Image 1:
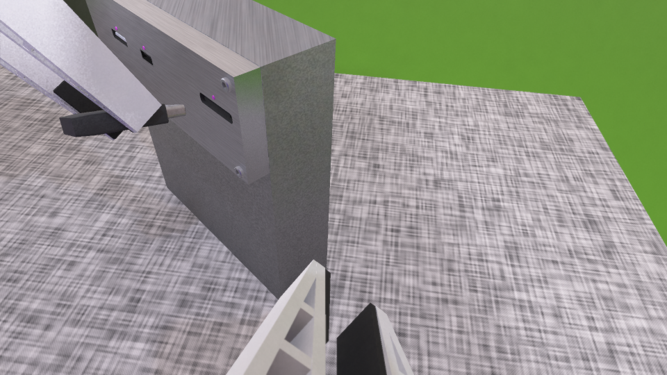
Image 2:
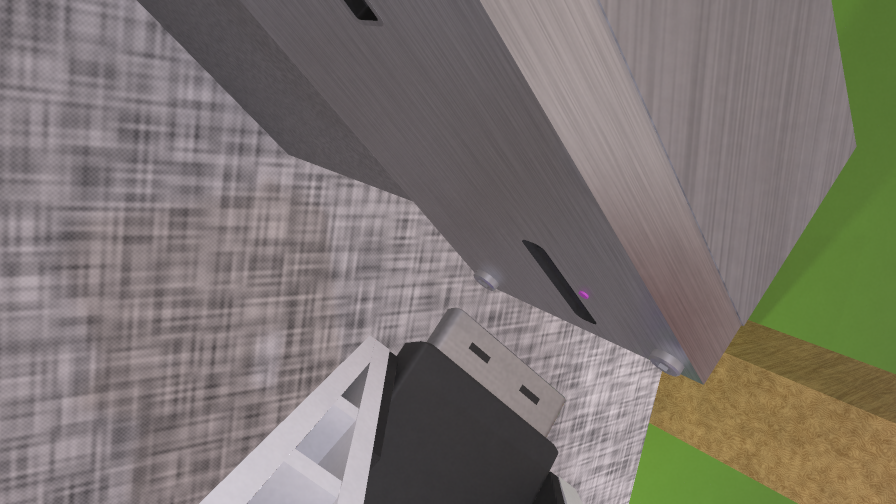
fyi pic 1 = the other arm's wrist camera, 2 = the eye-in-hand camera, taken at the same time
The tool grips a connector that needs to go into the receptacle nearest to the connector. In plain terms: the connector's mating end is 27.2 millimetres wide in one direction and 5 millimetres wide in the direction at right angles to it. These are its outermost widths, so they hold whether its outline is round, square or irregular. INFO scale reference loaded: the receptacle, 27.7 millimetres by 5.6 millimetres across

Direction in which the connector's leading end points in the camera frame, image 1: [0.76, -0.26, 0.60]
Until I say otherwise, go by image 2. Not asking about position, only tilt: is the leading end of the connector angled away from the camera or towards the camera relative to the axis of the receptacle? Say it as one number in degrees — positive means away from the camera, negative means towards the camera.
11
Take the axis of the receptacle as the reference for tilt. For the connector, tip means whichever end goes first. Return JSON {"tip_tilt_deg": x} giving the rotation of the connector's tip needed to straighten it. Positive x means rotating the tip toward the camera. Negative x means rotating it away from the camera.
{"tip_tilt_deg": 11}
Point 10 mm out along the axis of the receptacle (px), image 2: (531, 326)
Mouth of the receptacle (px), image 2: (561, 284)
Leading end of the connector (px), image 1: (174, 110)
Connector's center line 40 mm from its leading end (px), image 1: (75, 125)
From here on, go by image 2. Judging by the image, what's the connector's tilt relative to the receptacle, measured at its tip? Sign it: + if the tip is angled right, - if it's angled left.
-5°
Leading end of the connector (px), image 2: (508, 355)
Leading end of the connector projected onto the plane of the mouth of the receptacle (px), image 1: (208, 96)
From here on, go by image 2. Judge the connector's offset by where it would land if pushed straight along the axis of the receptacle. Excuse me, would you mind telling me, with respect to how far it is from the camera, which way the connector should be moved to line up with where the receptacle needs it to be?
Farther from the camera
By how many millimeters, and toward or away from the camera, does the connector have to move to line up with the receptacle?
6.2 mm away from the camera.
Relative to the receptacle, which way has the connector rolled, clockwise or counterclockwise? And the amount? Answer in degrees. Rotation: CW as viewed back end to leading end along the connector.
Counterclockwise, 26°
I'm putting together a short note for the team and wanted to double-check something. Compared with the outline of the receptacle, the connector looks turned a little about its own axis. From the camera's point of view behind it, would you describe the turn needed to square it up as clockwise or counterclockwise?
Clockwise
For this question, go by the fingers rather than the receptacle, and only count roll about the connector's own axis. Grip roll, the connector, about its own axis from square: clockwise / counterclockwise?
Clockwise
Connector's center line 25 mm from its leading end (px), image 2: (433, 483)
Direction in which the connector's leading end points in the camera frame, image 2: [0.51, -0.75, 0.41]
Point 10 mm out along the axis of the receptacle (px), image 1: (197, 115)
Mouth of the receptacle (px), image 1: (215, 107)
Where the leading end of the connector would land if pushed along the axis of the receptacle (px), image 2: (565, 275)
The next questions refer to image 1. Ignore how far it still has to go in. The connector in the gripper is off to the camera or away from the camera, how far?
Away from the camera, 2.2 mm.
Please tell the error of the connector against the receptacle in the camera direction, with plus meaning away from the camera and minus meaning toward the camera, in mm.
+2.2 mm
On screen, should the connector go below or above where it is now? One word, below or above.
below
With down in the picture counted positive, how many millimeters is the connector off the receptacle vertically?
-5.8 mm
